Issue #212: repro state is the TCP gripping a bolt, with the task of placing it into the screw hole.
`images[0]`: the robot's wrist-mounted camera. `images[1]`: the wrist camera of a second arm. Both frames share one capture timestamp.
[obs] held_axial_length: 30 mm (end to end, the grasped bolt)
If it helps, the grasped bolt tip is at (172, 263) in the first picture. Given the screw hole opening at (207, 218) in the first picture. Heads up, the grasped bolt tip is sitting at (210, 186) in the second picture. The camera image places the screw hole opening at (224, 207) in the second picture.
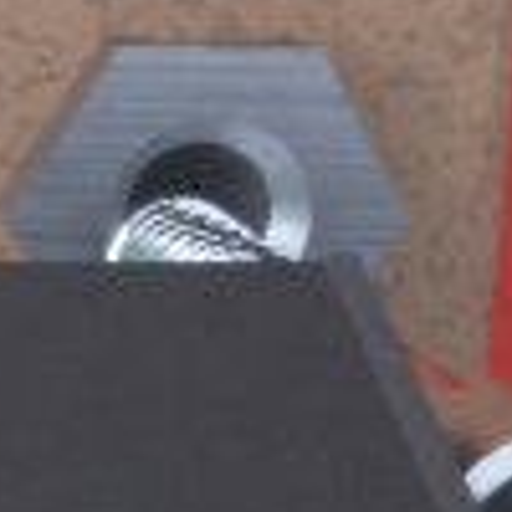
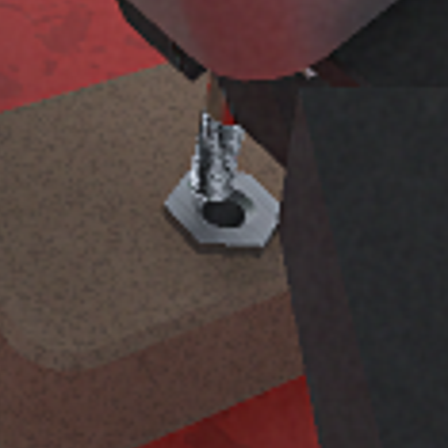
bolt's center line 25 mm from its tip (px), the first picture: (484, 506)
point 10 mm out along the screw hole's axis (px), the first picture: (298, 278)
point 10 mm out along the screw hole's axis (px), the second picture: (236, 151)
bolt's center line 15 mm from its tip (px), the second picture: (225, 109)
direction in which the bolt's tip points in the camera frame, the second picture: [-0.05, 0.77, 0.63]
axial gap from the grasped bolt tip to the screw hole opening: 0.002 m
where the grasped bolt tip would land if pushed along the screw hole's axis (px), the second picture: (207, 200)
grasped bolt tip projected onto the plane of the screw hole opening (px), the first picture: (153, 248)
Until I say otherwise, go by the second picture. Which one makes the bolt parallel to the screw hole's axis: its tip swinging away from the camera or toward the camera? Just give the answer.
toward
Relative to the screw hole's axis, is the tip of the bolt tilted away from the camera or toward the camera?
away
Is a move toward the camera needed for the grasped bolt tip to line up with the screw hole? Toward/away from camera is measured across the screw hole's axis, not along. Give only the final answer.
yes
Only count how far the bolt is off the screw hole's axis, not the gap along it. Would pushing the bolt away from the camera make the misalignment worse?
Yes
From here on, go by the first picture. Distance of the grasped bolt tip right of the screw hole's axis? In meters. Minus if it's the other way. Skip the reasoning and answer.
-0.002
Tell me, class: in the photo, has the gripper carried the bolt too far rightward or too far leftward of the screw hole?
It has carried it too far leftward.
